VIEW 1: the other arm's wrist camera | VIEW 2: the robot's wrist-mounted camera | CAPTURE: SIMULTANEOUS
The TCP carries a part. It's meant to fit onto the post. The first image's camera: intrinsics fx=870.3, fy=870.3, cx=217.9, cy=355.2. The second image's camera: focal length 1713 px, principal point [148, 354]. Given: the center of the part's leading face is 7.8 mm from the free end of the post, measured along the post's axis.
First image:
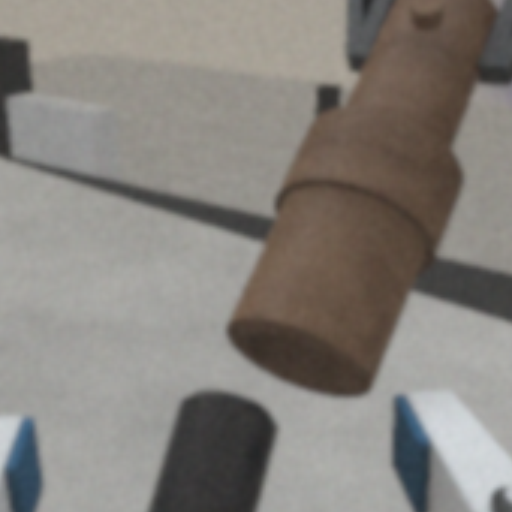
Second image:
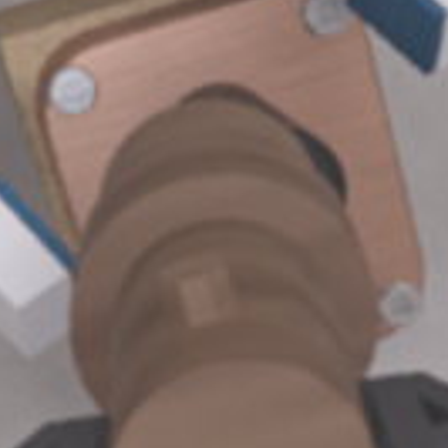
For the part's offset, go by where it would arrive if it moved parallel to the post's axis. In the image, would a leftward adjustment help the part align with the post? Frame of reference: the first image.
Yes
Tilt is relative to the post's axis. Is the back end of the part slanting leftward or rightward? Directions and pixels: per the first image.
It slants rightward.
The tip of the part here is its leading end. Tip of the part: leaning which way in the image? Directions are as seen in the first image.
Left
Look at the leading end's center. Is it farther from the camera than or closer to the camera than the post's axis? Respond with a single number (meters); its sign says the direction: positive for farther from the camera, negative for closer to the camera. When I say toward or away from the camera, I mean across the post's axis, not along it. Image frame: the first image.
-0.0059
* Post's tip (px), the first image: [232, 404]
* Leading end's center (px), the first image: [297, 361]
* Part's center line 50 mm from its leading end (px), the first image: [404, 113]
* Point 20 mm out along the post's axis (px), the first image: [263, 293]
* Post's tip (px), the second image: [283, 199]
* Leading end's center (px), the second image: [209, 207]
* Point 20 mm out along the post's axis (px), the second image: [321, 235]
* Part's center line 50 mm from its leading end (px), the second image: [229, 368]
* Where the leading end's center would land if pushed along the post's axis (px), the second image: [198, 194]
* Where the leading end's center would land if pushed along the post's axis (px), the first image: [285, 407]
